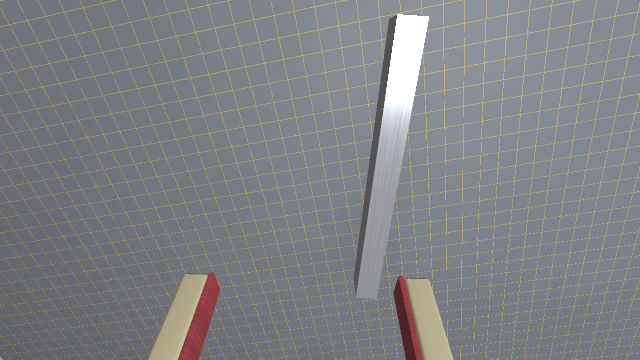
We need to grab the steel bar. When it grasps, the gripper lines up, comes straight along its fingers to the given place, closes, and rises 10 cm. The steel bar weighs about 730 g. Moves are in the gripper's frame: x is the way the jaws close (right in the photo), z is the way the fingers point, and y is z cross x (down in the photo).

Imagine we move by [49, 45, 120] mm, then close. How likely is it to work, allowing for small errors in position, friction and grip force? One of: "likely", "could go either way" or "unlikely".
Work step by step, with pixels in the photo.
Open fingertips: [338, 175] and [421, 176]
Their height above the table: 8 mm
Way in: clear.
The fingers overlap it by 18 mm from their tips.
Width at the pads: 18 mm
Once gripped, the pads press on it head-on.
Weight: about 730 g
Center of mass: [382, 179]
The pads can hold that.
Answer: likely

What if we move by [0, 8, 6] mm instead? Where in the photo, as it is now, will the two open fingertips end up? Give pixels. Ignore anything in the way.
[226, 278] and [389, 281]

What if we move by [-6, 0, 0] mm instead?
[202, 280] and [379, 283]

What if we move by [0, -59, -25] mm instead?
[95, 213] and [486, 220]

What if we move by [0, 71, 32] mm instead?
[258, 300] and [365, 302]

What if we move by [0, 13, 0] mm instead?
[224, 299] and [389, 302]

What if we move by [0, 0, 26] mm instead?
[235, 225] and [384, 228]

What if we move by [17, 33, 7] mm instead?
[276, 309] and [418, 312]
